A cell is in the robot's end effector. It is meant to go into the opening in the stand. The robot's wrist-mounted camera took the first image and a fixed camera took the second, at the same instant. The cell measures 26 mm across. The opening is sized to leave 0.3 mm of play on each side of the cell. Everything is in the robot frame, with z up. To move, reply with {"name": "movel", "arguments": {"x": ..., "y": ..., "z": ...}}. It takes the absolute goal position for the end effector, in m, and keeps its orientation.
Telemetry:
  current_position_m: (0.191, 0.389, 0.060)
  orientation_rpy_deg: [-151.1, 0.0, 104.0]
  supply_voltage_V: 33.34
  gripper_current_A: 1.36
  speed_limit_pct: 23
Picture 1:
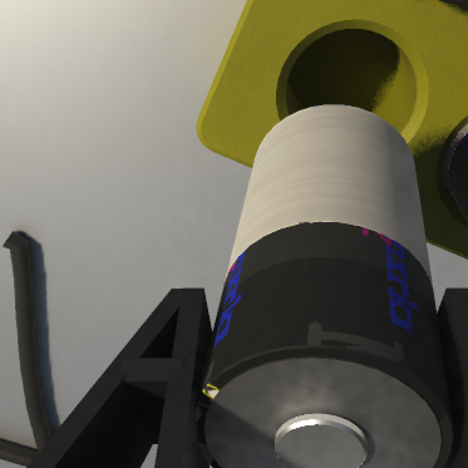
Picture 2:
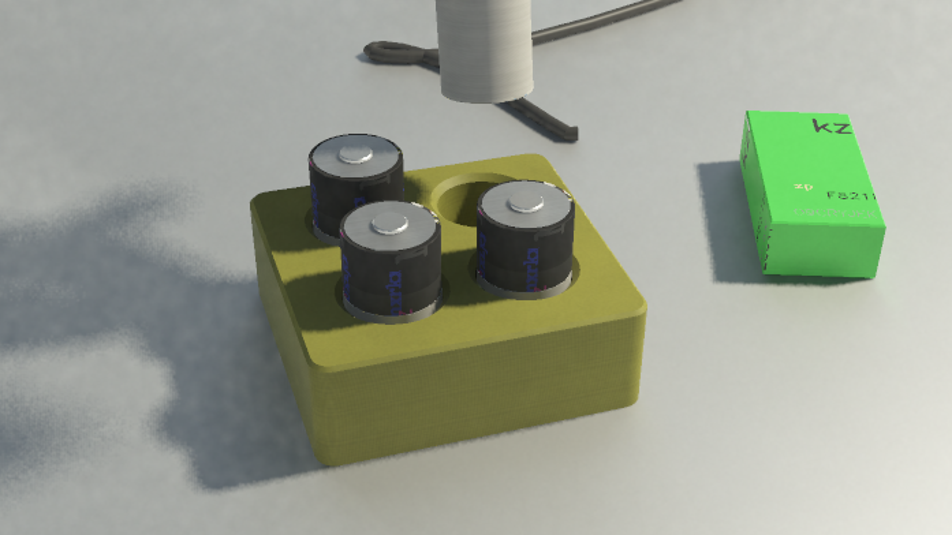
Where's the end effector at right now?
(0.191, 0.389, 0.060)
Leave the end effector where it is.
{"name": "movel", "arguments": {"x": 0.191, "y": 0.389, "z": 0.060}}
